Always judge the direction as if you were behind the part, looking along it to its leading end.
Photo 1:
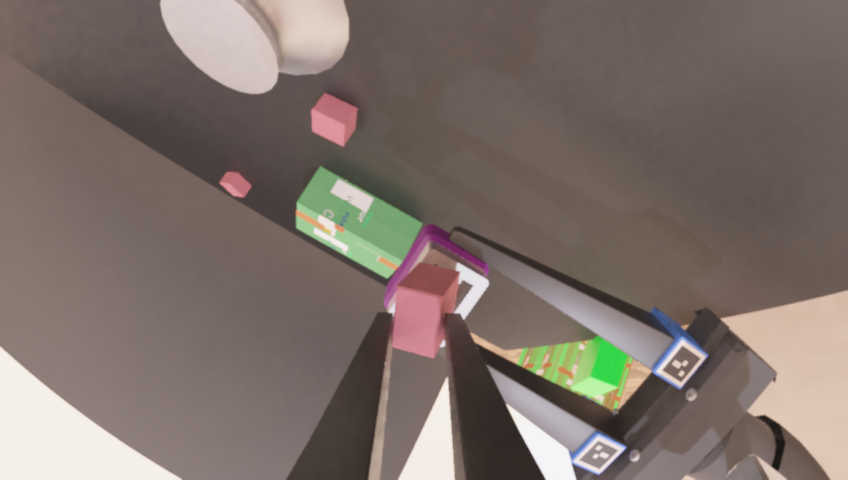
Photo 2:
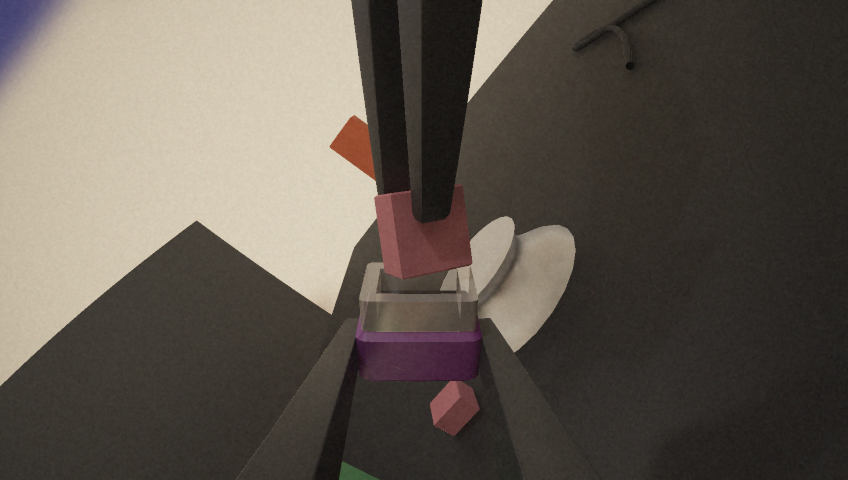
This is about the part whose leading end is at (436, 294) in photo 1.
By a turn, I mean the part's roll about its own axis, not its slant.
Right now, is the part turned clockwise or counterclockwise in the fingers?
Clockwise

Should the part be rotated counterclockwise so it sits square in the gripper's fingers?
Yes
